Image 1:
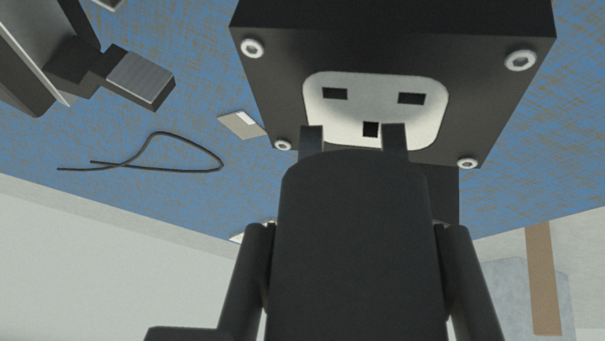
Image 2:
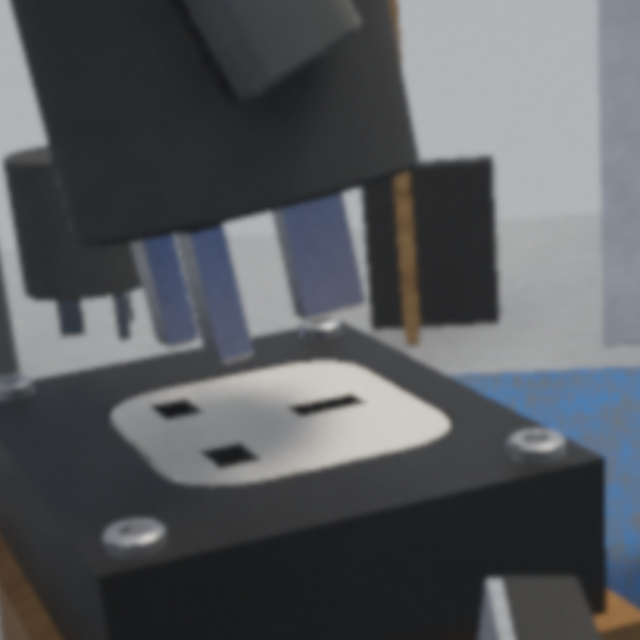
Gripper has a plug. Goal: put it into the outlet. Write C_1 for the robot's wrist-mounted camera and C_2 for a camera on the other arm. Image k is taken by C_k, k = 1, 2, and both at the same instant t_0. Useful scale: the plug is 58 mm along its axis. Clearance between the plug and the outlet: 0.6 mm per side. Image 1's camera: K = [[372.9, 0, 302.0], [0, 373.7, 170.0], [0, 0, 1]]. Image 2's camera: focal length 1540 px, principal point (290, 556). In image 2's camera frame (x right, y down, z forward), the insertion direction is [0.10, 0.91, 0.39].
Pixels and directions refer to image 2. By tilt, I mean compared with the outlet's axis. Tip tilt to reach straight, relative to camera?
6° away from the camera.
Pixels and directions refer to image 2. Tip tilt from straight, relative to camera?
6° toward the camera.
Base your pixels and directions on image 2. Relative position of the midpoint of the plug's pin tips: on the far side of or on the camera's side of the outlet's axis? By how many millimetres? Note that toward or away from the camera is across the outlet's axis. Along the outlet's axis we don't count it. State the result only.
Camera's side, 4.2 mm
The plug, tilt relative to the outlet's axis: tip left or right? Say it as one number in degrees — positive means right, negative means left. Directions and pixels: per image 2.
7
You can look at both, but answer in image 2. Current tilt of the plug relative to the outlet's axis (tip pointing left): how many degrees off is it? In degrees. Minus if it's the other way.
-7
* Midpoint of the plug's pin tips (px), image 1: (351, 148)
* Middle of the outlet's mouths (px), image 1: (371, 115)
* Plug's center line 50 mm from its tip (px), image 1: (353, 325)
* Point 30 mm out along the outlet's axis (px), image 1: (359, 203)
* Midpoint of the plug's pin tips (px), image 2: (275, 329)
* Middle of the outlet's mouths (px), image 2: (272, 416)
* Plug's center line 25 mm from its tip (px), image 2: (227, 122)
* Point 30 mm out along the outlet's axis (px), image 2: (247, 179)
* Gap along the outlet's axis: 12.4 mm
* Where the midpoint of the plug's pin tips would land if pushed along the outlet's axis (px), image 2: (285, 425)
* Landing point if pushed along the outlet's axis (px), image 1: (357, 114)
